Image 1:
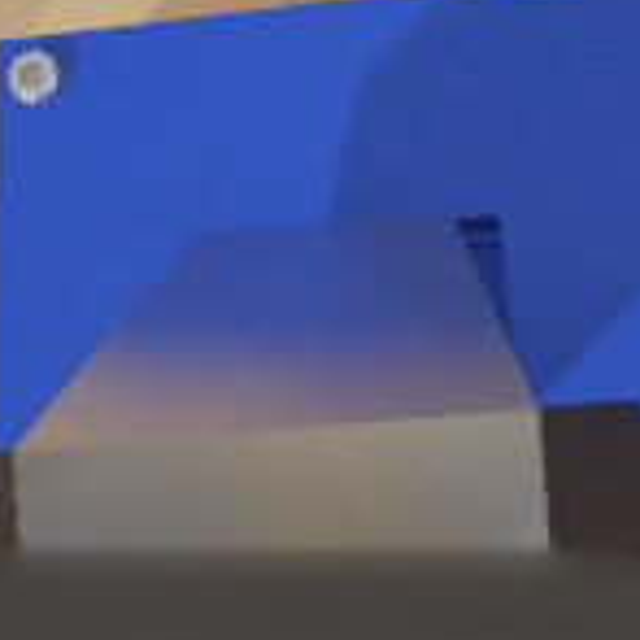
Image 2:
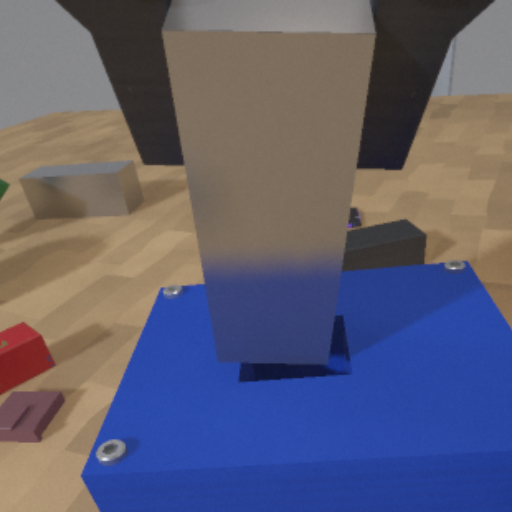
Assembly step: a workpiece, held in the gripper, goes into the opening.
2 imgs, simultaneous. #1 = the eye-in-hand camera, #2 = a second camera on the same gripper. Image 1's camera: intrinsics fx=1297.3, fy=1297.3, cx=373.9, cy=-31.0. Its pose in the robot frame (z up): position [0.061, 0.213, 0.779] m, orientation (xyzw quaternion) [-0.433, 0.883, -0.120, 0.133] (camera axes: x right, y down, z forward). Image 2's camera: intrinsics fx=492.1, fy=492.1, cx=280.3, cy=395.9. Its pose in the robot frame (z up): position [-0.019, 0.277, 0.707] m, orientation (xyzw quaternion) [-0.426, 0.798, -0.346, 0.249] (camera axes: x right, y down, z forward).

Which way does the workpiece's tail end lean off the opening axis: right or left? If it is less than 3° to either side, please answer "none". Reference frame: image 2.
Right

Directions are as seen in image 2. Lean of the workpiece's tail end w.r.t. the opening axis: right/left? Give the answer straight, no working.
Right

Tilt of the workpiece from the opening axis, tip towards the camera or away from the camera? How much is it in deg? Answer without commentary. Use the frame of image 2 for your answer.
18° away

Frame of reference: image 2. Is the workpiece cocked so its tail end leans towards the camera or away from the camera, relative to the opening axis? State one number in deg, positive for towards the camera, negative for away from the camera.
18

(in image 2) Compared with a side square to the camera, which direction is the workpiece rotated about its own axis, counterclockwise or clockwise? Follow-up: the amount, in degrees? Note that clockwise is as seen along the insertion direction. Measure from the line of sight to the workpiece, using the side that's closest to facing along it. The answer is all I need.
2° clockwise
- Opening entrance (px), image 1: x=384, y=356
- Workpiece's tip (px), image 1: x=332, y=351
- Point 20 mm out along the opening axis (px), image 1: x=358, y=346
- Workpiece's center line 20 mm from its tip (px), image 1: x=326, y=408
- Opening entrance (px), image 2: x=294, y=346
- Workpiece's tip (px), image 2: x=274, y=321
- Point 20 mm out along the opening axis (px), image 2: x=287, y=277
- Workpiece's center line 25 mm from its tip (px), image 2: x=273, y=244
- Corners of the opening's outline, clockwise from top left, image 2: x=245, y=322, x=342, y=314, x=352, y=374, x=238, y=382
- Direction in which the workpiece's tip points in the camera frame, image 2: [-0.01, 0.54, 0.84]
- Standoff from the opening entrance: 7.7 mm
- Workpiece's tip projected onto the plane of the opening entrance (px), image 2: x=277, y=346
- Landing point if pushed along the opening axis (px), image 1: x=343, y=355

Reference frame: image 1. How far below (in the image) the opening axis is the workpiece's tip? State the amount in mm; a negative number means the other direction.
-0.1

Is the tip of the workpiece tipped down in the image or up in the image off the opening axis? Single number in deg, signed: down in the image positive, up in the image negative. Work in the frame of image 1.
-17

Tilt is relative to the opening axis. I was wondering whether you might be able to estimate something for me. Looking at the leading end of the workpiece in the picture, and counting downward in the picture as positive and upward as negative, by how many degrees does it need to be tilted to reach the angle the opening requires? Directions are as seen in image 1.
+17°
